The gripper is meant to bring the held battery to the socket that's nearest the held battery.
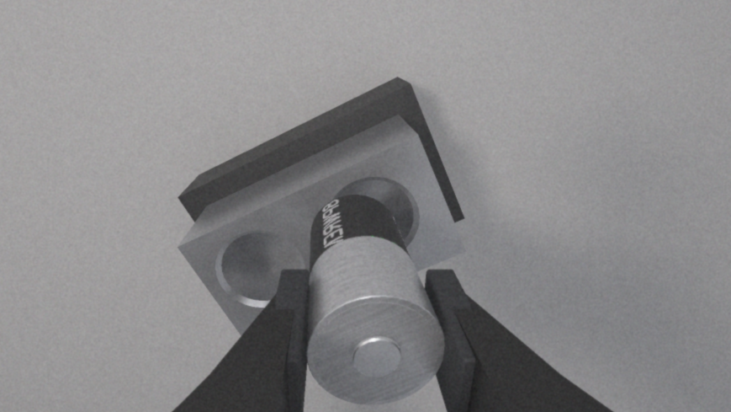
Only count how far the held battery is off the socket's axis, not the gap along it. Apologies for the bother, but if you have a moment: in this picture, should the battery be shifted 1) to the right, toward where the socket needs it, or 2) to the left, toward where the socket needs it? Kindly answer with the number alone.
1
